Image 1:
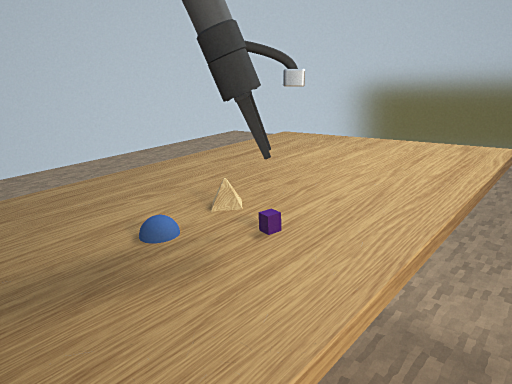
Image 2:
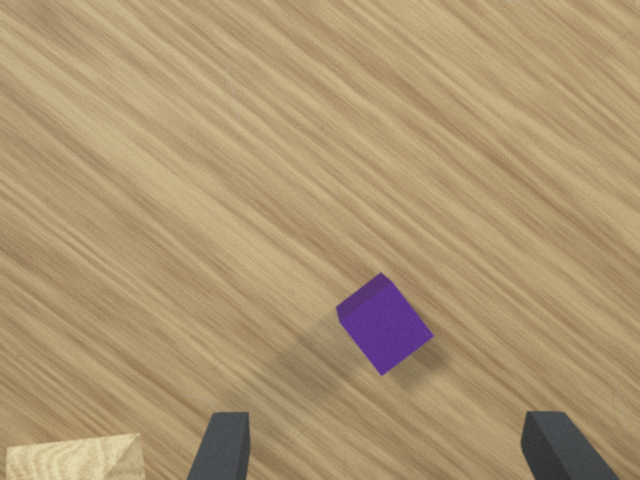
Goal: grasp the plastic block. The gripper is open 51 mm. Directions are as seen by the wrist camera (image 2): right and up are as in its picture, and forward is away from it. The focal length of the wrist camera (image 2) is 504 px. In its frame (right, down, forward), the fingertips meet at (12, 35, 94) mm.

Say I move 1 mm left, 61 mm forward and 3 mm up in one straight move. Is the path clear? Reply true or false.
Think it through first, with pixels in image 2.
Path of the gripper's tip: (387, 427) to (358, 344)
Height above the table: 117 mm to 56 mm
Nothing is in the way.
Answer: true
